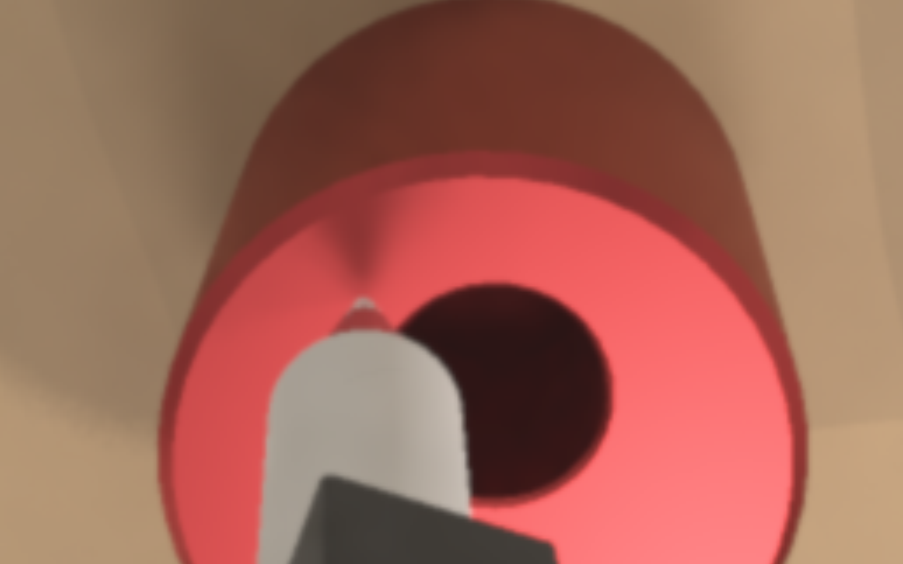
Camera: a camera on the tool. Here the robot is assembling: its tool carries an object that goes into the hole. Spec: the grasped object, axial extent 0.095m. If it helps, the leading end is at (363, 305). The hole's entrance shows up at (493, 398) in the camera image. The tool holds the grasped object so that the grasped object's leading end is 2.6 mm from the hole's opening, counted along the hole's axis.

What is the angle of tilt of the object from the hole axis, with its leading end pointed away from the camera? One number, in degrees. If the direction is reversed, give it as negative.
-2

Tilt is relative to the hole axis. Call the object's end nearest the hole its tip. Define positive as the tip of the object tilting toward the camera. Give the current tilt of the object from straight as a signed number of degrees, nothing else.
2

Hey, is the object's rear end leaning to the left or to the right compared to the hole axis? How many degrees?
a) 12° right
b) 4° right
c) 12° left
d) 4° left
b

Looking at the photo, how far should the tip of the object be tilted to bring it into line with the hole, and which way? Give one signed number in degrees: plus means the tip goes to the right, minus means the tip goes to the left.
4°

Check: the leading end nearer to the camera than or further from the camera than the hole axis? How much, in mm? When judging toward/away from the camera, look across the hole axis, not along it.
9.1 mm nearer

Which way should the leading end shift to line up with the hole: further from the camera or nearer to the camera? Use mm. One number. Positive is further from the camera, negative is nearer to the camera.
9.1
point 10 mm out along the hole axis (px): (491, 438)
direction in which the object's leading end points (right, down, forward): [0.01, -0.54, 0.84]
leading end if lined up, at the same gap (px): (492, 408)
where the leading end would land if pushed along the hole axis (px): (365, 296)
